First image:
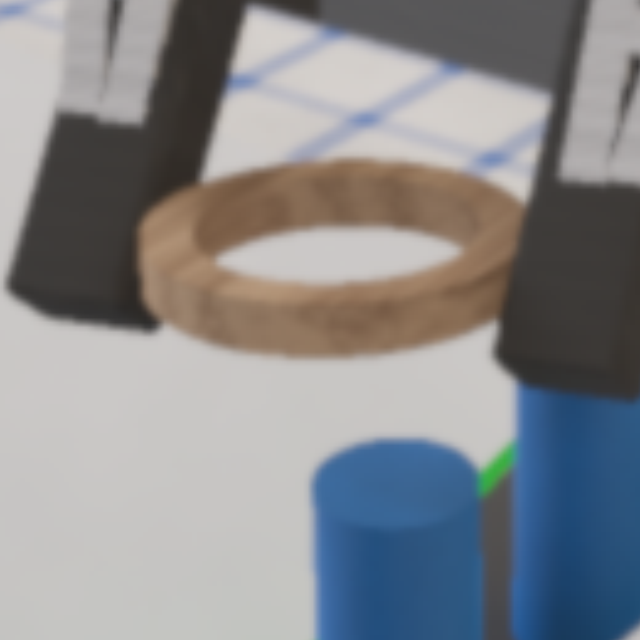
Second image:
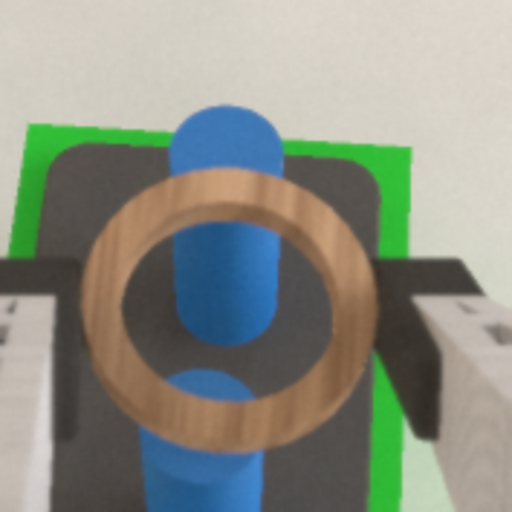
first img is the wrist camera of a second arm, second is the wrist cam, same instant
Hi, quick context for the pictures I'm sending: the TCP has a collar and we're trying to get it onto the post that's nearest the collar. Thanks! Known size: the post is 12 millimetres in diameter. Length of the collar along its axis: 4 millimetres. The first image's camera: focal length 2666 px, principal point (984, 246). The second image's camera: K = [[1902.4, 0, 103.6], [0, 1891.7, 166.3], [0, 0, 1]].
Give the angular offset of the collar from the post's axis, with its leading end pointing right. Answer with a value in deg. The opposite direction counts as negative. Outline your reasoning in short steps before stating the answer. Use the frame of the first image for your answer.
Leading end at (341, 280)
10 mm back along its center line: (335, 143)
If it were straight, that would be at (337, 149)
The difference has a component of 2.4 px left
At about 15.47 px/mm, that's 2.4 / 15.47 = 0.2 mm
Its rear end leans asin(0.2 / 10) = 1° that way, so its leading end points right
Answer: 1
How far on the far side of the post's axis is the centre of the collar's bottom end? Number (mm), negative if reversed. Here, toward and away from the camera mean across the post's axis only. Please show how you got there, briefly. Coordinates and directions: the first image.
The first image: leading end at (341, 280), post at (396, 481)
The second image: leading end at (226, 316), post at (201, 425)
Let g be the gap along the axis, d the offset away from the first image's camera, and s the offset to the right in the first image
s ≈ -3.4 mm
In the first image it looks 13.7 mm out along the axis: 0.84 g + 0.55 d + 0.01 s = 13.7
In the second image it looks 9.6 mm out along the axis: 0.41 g - 0.83 d - 0.38 s = 9.6
Solving: g = 17.3 mm, d = -1.5 mm
Answer: -1.5
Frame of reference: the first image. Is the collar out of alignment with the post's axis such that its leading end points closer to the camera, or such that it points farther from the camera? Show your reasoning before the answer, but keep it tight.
If it were straight, the collar would be seen about 61° from end-on
It's seen about 67° from end-on
Its rear end leans 67 - 61 = 6° farther from the camera, so its leading end points closer to the camera
Answer: Closer
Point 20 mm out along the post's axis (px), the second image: (198, 331)
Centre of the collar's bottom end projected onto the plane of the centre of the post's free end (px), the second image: (226, 398)
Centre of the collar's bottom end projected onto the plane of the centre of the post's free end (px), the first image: (347, 494)
